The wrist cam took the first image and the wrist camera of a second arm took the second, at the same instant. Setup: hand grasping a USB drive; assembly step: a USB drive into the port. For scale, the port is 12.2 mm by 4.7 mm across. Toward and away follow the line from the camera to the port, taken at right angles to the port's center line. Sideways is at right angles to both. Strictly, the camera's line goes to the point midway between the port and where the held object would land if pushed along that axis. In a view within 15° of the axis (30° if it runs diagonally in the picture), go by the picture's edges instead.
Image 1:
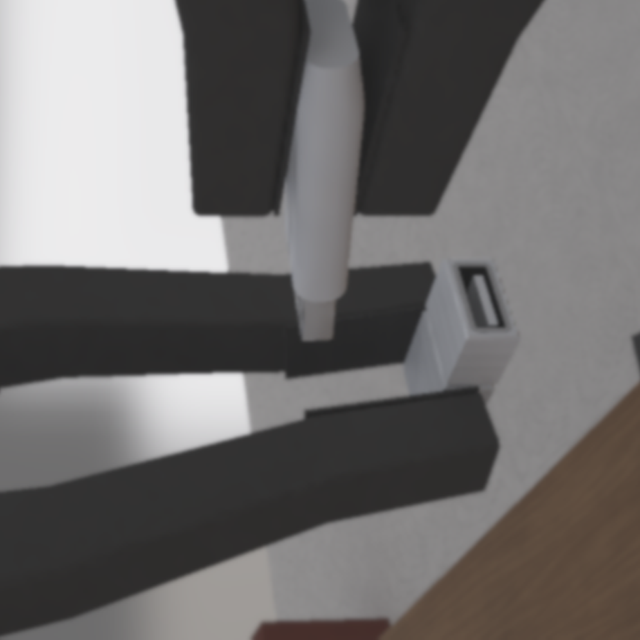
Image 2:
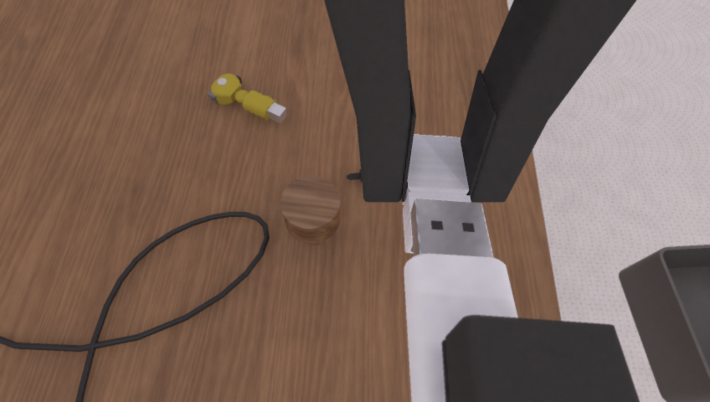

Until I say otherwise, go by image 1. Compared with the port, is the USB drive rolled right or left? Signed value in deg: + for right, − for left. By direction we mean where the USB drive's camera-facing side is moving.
0.0
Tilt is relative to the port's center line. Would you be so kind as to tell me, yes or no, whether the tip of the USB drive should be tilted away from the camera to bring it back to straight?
No
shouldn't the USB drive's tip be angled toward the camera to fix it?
yes
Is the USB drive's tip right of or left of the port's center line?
left
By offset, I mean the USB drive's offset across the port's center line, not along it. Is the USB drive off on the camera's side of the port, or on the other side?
the camera's side
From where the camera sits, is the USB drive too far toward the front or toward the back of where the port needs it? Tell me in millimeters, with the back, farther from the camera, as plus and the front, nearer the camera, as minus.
-18 mm
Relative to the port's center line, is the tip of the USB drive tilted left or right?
right
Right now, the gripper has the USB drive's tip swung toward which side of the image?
Right
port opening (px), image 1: (481, 296)
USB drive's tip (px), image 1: (312, 306)
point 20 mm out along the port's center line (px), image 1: (519, 211)
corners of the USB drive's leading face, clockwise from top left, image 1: (292, 274), (322, 272), (333, 340), (301, 342)
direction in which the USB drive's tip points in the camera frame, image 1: [0.10, 0.66, 0.75]
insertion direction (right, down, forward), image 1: [0.00, 0.67, 0.74]
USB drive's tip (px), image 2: (445, 207)
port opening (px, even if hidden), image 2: (440, 247)
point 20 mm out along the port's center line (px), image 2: (449, 329)
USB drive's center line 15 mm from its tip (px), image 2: (456, 282)
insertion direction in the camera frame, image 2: [0.01, -0.84, 0.55]
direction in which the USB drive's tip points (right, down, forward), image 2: [0.02, -0.77, 0.63]
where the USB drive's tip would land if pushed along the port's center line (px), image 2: (441, 176)
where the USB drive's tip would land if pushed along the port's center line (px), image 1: (305, 333)
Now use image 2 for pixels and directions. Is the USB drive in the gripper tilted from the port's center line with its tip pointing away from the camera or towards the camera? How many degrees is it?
away, 6.0°
